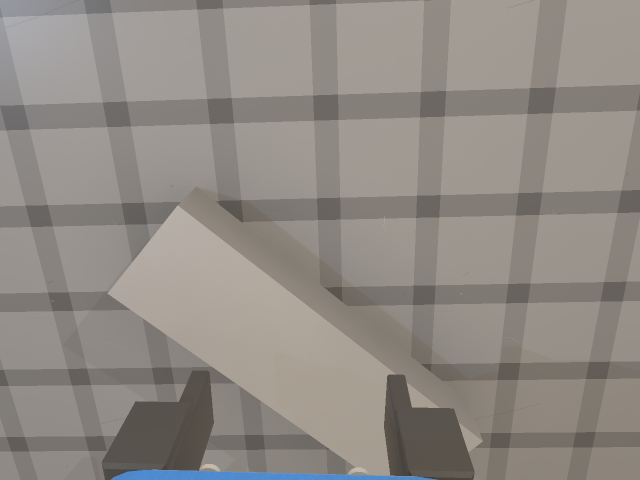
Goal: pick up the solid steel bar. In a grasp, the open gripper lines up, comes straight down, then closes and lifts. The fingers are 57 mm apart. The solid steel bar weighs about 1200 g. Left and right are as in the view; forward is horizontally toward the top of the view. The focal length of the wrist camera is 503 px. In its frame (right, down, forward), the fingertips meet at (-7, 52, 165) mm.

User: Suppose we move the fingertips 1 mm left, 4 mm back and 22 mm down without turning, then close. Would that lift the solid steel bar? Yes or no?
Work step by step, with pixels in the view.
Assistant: Open fingertips: (223, 367) and (376, 370)
Their height above the table: 28 mm
Way in: clear.
Between the pads: nothing. They close 3 mm short of it.
Answer: No
